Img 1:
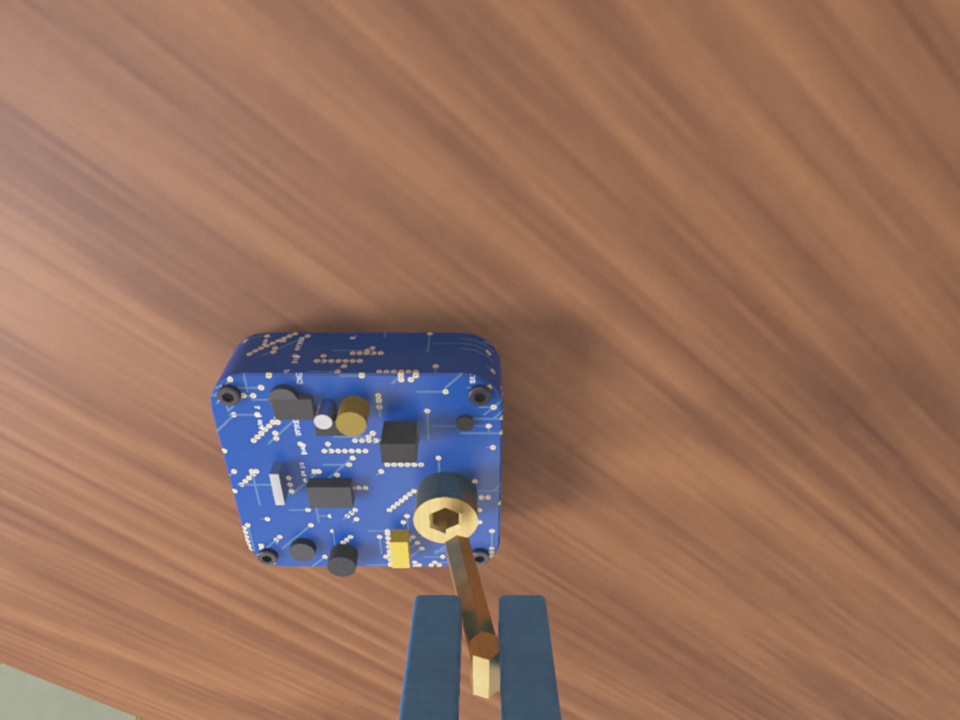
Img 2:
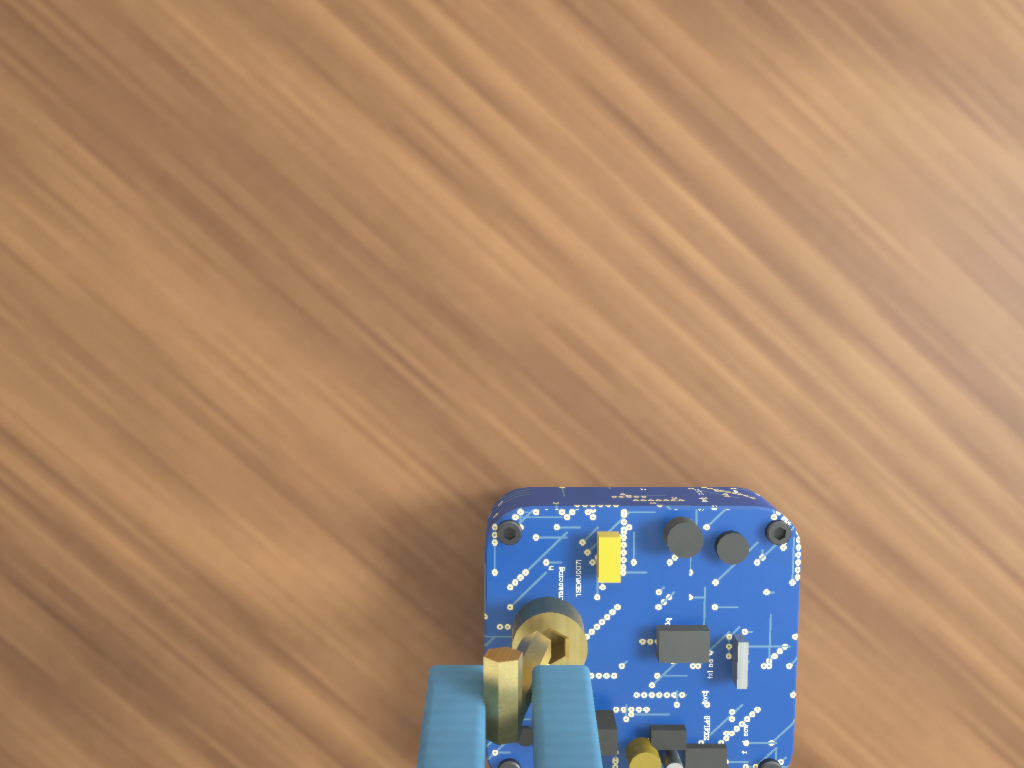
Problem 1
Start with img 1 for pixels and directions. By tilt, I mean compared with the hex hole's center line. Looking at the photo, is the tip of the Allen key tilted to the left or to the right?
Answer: To the left.

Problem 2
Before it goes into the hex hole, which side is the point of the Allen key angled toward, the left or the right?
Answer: It's angled toward the left.

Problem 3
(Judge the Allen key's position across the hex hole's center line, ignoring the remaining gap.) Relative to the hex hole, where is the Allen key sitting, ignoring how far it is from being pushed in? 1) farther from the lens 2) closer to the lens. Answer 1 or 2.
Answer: 1

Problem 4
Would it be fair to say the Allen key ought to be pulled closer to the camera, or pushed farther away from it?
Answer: pulled

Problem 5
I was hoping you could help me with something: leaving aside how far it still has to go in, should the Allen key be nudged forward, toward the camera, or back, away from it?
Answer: forward

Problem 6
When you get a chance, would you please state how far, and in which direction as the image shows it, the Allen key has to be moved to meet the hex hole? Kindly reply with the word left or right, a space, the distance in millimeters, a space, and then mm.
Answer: left 3.0 mm

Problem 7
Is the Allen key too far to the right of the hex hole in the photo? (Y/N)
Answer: Y

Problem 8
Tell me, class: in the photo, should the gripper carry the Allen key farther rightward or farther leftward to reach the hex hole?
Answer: It should carry it farther leftward.
